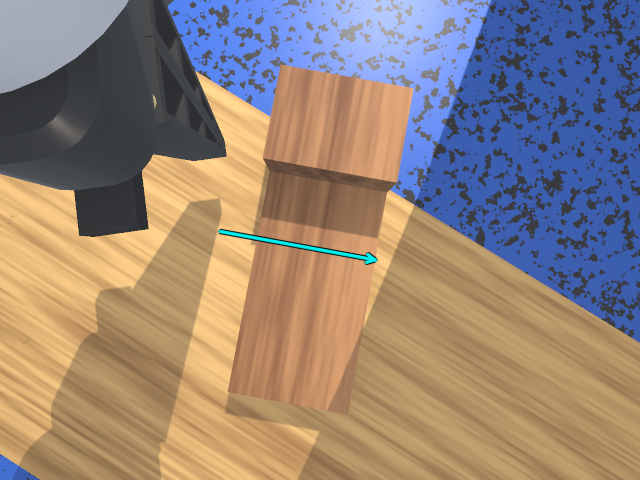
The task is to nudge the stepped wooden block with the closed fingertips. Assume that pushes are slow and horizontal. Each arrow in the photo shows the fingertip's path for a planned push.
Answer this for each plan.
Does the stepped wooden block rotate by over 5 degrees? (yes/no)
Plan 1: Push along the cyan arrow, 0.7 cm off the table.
yes
